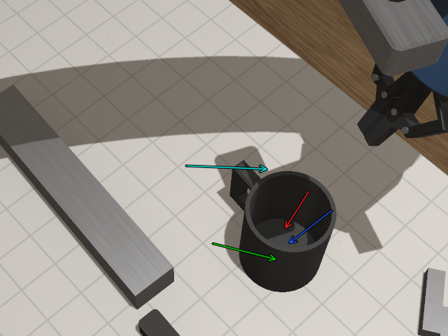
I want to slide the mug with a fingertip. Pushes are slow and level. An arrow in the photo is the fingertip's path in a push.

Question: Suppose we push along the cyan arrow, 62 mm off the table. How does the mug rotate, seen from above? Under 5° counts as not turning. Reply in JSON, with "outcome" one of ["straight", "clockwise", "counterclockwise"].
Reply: {"outcome": "clockwise"}
